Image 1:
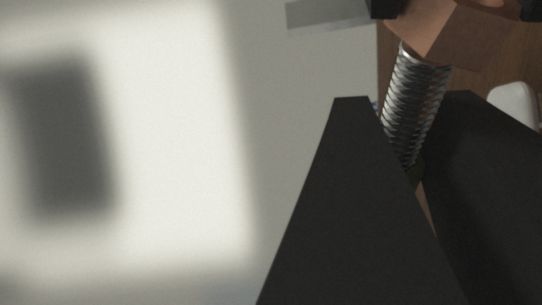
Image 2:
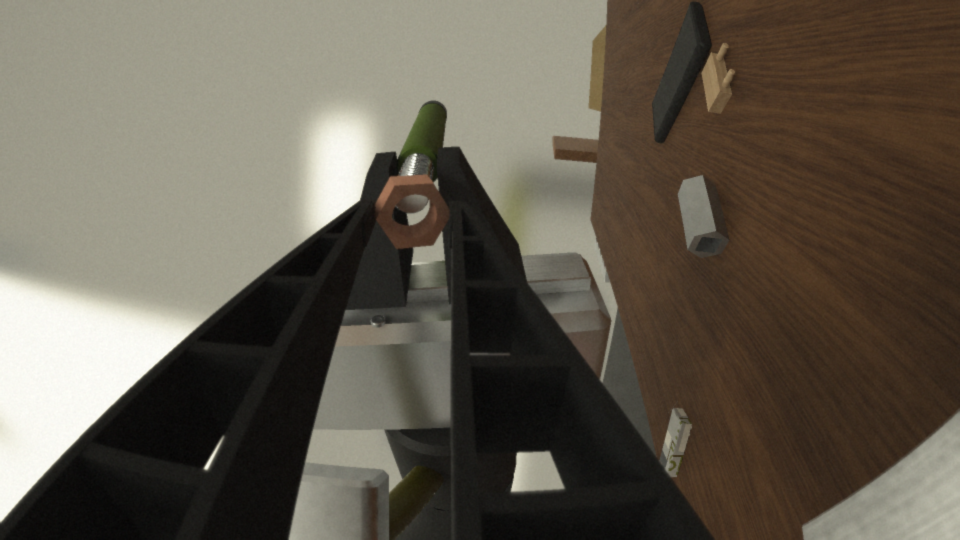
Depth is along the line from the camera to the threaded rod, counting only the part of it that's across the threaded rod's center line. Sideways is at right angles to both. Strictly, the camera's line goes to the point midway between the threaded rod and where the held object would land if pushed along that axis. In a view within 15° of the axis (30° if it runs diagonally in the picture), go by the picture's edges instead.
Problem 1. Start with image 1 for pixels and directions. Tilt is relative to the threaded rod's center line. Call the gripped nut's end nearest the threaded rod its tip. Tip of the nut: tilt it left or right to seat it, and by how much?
Right by 12°

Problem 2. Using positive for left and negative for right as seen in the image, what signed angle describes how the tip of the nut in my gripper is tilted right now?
12°

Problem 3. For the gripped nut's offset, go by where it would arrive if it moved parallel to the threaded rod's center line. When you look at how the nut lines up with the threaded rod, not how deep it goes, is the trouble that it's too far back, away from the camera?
No

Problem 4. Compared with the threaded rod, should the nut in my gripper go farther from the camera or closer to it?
It should go farther from the camera.

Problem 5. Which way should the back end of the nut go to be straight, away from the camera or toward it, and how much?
Toward the camera, 9 degrees.
